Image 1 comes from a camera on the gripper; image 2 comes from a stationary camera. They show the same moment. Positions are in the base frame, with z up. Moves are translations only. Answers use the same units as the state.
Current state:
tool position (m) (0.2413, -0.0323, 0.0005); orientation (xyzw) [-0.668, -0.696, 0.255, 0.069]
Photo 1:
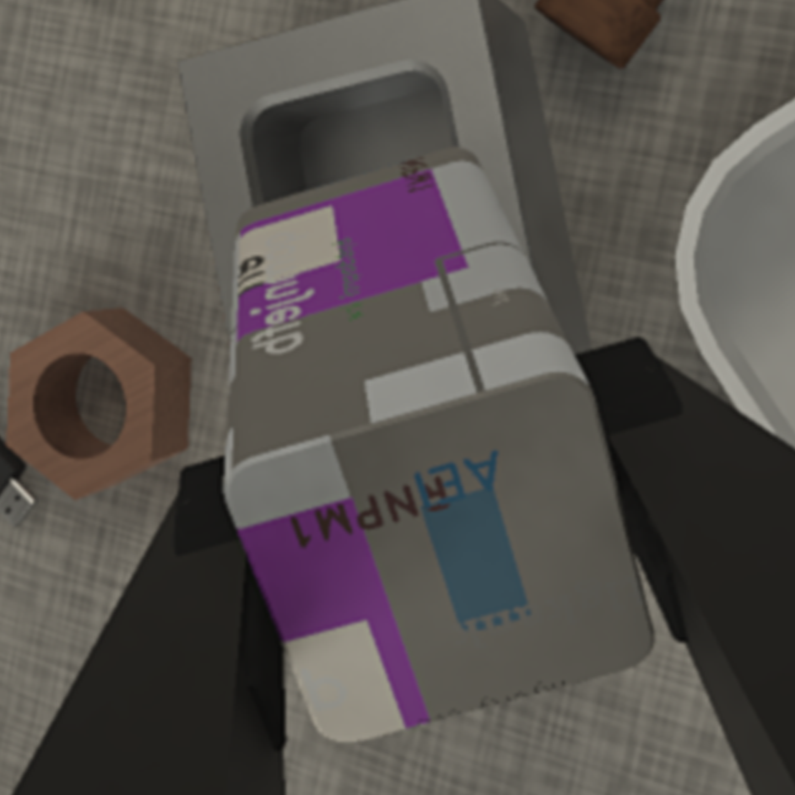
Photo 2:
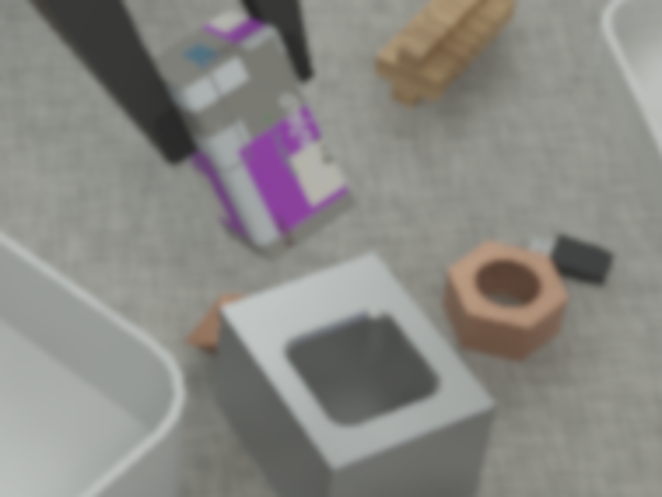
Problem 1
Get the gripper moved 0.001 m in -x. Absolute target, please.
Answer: (0.2403, -0.0323, 0.0005)
